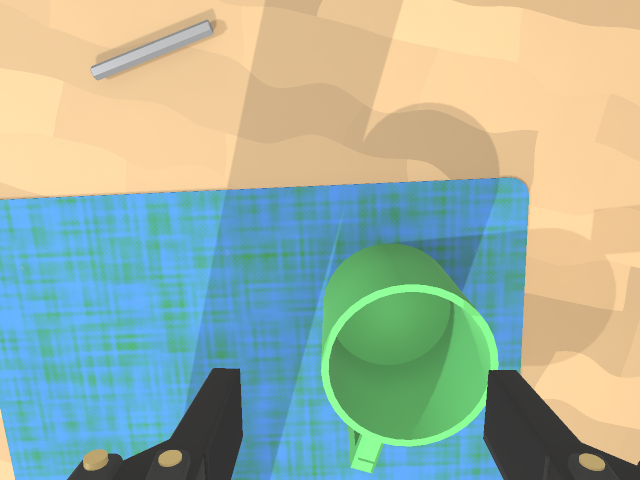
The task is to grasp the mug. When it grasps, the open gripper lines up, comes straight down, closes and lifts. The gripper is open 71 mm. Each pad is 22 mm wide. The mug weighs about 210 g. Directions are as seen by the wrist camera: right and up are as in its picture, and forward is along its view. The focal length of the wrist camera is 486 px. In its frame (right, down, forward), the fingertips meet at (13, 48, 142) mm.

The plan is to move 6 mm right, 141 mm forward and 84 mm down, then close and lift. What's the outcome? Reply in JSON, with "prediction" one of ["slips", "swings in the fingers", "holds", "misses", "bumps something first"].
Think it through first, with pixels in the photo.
Open fingertips: (291, 466) and (413, 467)
Their height above the table: 39 mm
Way in: clear.
Between the pads: nothing. They close 6 mm to the side of it.
Answer: {"prediction": "misses"}
